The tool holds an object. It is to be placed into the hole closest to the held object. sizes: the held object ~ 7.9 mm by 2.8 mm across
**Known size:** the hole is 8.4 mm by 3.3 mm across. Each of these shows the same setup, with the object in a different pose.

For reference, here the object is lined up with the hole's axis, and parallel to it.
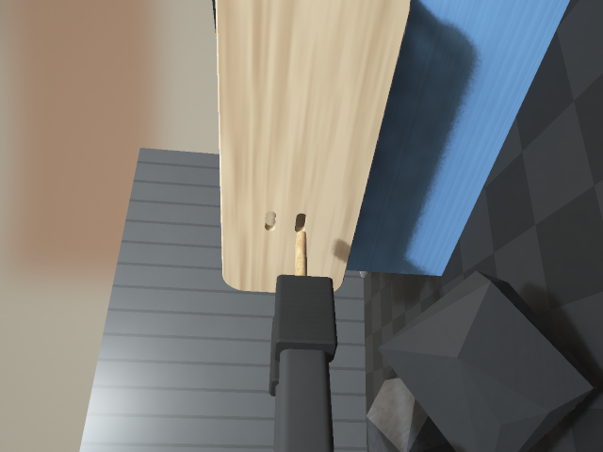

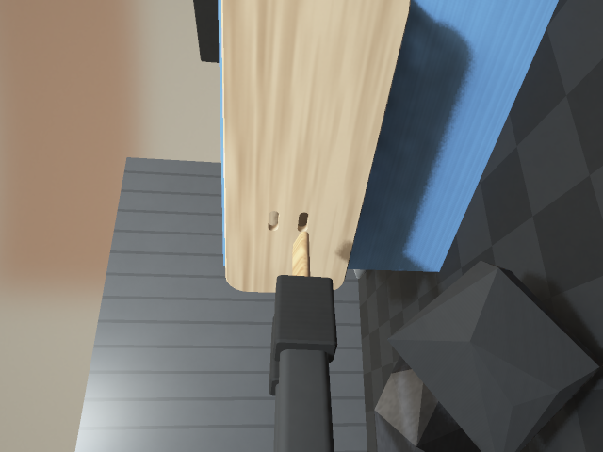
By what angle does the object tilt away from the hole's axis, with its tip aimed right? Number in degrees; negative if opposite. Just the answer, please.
2

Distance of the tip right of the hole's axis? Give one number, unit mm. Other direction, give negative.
-1

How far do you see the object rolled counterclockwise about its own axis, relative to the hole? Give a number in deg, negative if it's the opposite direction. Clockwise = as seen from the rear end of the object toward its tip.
-19
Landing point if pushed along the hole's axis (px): (299, 219)
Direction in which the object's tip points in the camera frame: [-0.03, -0.68, 0.74]
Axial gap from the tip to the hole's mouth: 10 mm
